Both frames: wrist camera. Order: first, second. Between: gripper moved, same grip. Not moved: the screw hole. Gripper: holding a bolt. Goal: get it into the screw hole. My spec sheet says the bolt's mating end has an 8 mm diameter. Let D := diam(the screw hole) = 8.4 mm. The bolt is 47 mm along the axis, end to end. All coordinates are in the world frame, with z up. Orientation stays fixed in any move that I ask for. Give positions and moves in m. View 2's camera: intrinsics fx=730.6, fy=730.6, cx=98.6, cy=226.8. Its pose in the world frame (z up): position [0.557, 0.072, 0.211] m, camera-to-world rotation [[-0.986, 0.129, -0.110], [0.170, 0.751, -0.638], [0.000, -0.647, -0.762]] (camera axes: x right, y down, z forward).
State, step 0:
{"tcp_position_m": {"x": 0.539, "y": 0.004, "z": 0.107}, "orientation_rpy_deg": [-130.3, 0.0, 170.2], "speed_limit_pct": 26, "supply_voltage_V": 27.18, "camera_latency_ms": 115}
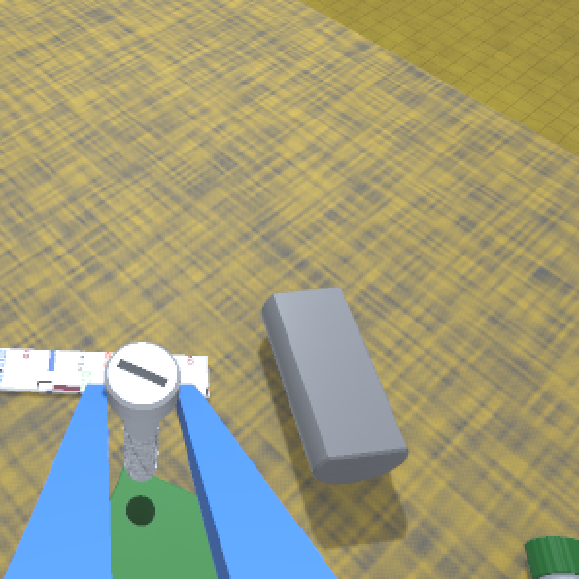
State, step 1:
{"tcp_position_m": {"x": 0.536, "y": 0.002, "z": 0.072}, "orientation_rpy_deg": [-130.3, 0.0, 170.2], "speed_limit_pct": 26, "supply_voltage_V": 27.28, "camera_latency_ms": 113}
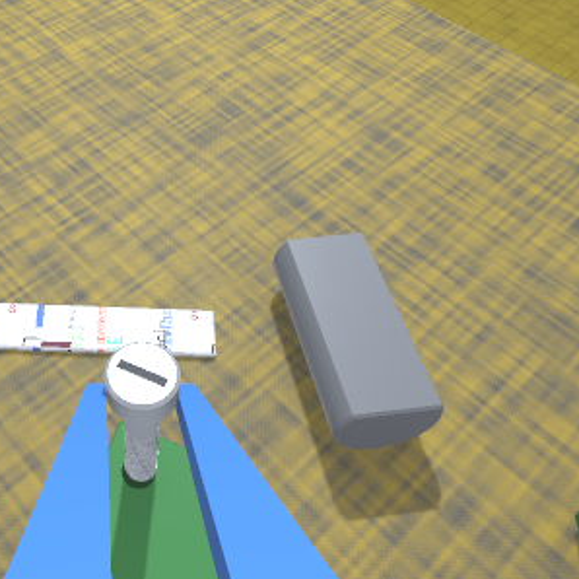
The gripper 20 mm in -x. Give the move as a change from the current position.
{"x": -0.020, "y": 0.000, "z": 0.000}
